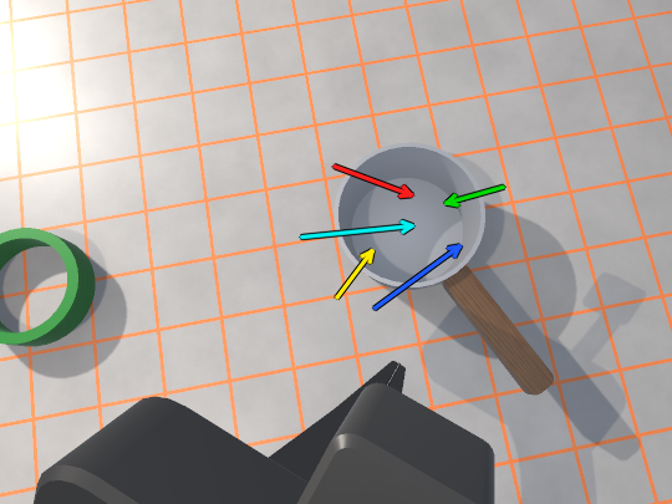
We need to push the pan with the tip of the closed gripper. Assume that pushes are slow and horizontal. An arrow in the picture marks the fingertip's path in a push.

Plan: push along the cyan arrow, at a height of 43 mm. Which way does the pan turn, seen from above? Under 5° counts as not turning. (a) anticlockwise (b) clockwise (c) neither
c

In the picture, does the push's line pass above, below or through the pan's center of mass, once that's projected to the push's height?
Through it

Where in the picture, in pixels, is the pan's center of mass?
[414, 233]

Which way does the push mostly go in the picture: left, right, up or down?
right

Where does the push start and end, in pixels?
From [301, 237] to [412, 225]
